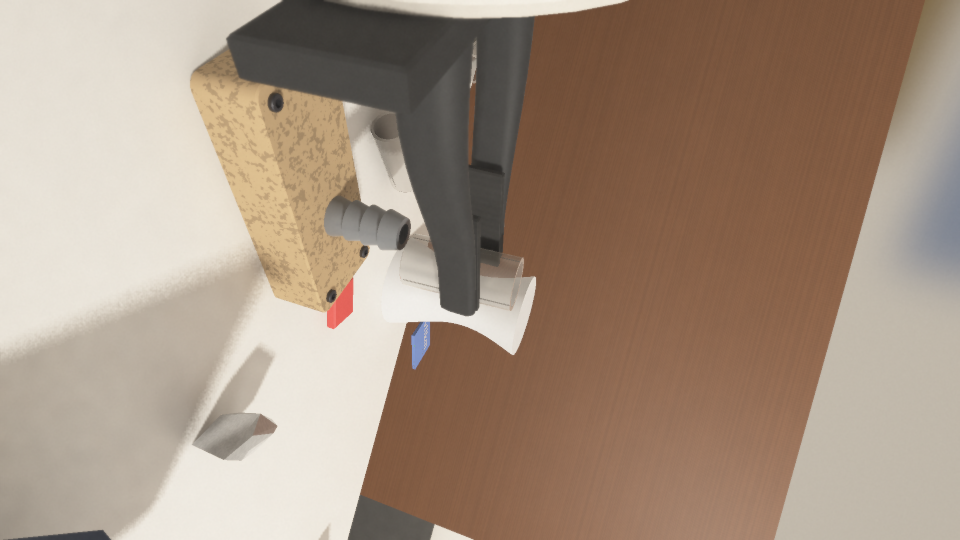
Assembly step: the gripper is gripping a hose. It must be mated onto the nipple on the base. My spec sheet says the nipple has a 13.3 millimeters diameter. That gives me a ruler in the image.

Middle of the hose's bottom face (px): [409, 259]
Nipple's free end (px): [403, 234]
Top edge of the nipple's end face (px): [408, 217]
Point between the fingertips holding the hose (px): [472, 282]
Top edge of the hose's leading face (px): [415, 233]
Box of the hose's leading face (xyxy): [399, 233, 419, 284]
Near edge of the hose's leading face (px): [401, 257]
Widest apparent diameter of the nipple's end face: 33 px
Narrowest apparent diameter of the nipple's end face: 13 px
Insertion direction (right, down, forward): [-0.94, -0.26, 0.23]
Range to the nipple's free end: 16.8 cm
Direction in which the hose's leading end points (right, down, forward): [-0.95, -0.22, 0.19]
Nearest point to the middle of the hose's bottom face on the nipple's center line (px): [414, 237]
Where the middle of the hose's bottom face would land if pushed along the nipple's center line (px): [398, 255]
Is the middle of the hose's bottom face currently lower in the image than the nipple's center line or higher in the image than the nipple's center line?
Lower
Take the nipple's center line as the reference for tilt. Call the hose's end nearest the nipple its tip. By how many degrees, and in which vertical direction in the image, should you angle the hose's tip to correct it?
2° up
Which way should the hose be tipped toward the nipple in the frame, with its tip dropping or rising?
rising
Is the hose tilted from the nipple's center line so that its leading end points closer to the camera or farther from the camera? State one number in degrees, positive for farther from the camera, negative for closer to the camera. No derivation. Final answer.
-2
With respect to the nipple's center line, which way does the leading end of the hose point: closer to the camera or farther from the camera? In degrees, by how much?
Closer, 2°
